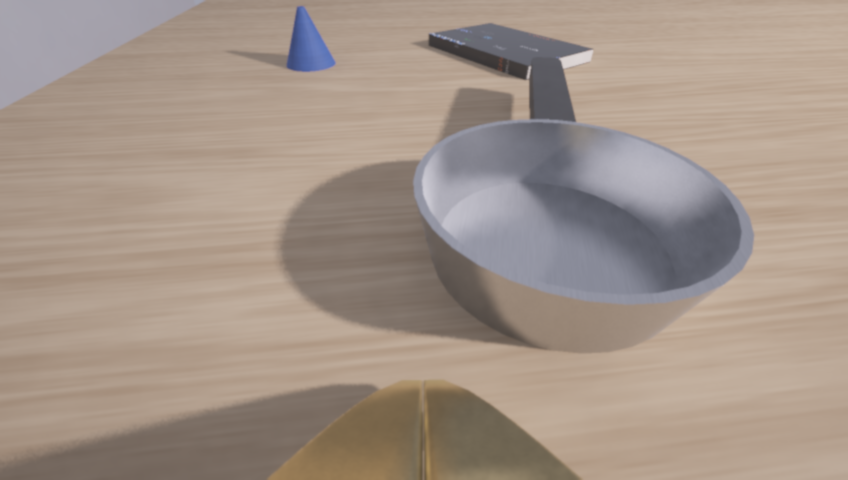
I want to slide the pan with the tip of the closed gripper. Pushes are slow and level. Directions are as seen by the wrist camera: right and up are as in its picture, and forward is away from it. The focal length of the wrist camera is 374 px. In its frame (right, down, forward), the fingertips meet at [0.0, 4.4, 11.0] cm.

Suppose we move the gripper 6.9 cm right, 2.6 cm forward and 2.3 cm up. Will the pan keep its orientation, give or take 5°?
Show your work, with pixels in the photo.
The push goes from [422, 388] to [611, 298].
In the photo, it goes mostly right.
The center of mass is at [553, 210]. Projected to the push's height, it's at [552, 215].
The push's line passes below the center of mass.
Pushing right, below the center of mass, turns it counterclockwise.
Answer: No

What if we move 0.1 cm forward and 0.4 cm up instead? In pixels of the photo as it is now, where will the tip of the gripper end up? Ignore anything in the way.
[422, 373]

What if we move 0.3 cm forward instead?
[422, 384]
